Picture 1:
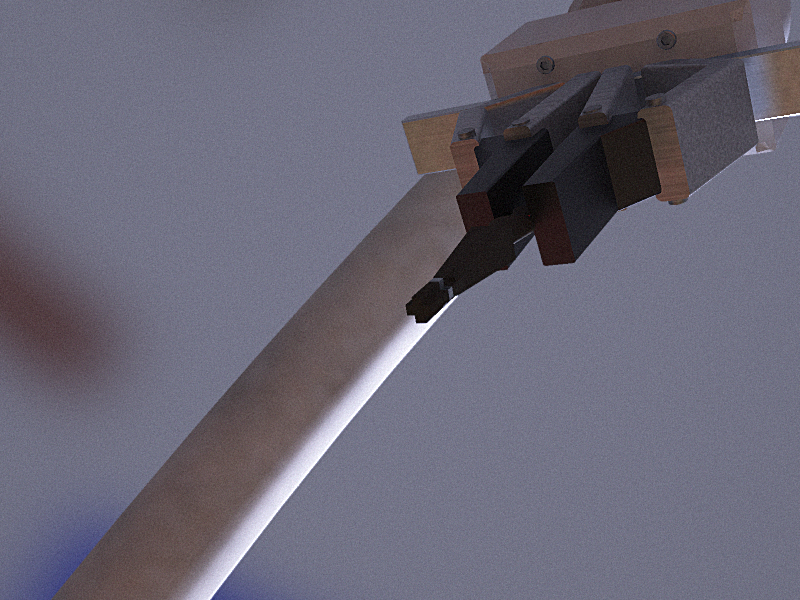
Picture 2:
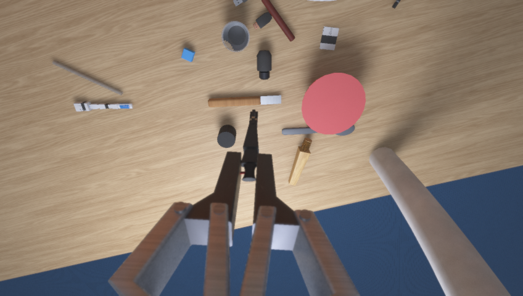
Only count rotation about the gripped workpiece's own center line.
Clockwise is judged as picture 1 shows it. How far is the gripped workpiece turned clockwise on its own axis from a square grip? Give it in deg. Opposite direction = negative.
6
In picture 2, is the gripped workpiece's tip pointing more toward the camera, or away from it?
Away
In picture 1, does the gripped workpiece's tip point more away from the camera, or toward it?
Toward
